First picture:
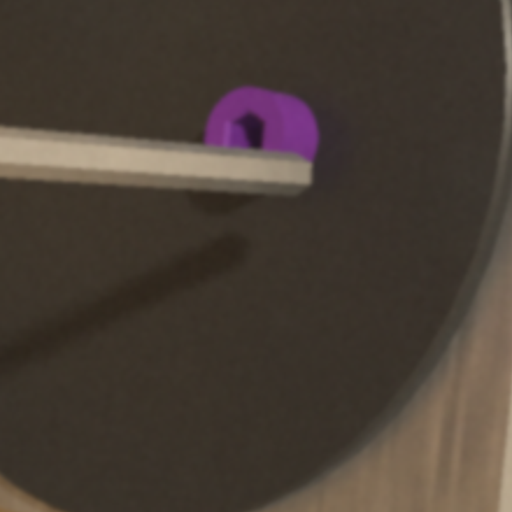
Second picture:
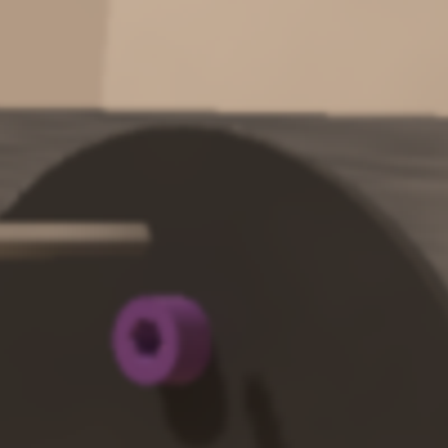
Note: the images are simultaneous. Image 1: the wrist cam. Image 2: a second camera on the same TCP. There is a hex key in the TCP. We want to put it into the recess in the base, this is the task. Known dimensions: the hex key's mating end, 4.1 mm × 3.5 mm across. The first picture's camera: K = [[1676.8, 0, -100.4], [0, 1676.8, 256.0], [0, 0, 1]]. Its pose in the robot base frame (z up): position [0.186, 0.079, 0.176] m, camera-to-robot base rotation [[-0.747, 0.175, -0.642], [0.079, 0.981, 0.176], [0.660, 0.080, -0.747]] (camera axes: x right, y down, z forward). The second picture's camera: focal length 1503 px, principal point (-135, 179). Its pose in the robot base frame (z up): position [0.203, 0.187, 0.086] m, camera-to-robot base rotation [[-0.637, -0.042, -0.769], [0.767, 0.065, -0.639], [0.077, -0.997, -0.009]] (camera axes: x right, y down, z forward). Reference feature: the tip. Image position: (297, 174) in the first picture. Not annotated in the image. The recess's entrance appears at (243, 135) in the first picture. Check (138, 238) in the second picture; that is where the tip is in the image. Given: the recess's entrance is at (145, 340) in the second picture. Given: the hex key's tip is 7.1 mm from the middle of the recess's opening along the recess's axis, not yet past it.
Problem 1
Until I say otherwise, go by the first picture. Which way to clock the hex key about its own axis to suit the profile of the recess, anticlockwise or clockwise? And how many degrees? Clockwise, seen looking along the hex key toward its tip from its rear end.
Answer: clockwise, 5°

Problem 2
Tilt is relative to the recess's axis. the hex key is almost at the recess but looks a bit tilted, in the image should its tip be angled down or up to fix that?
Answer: its tip should be angled down.

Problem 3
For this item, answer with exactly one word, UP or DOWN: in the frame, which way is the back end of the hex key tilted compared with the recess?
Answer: DOWN

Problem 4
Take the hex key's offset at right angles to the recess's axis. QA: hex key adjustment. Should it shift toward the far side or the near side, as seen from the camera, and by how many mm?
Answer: Far side, 12.6 mm

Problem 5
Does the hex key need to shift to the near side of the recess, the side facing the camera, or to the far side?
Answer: far

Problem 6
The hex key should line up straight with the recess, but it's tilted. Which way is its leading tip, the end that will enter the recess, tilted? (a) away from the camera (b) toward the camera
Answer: b

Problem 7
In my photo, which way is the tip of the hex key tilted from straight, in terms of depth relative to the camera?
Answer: Toward the camera
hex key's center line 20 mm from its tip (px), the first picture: (157, 163)
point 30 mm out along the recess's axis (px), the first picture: (46, 97)
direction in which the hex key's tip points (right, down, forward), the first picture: [0.77, 0.02, 0.63]
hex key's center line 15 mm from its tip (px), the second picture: (45, 239)
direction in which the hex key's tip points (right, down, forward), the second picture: [0.77, 0.02, 0.63]
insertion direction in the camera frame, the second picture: [0.80, 0.06, 0.59]
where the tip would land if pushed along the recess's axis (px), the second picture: (181, 240)
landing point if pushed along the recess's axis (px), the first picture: (339, 181)
